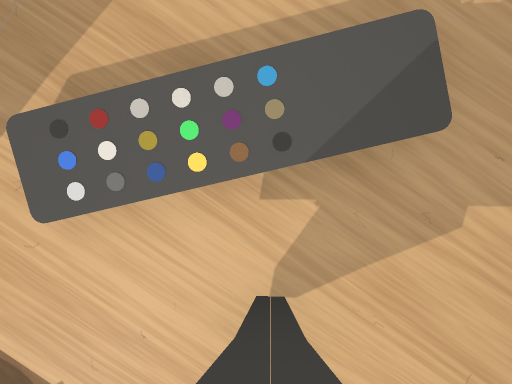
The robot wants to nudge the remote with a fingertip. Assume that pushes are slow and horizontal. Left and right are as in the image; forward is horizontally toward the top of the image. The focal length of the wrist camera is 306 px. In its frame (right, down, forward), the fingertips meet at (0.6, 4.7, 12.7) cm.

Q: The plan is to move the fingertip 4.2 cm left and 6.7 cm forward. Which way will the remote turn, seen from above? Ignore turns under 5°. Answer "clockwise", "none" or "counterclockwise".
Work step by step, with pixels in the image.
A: The push goes from (270, 305) to (165, 143).
In the image, it goes mostly up.
The center of mass is at (224, 125).
The push's line passes left of the center of mass.
Pushing up, left of the center of mass, turns it clockwise.
Answer: clockwise

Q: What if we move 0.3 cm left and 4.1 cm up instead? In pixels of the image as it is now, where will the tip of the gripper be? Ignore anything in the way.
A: (261, 371)
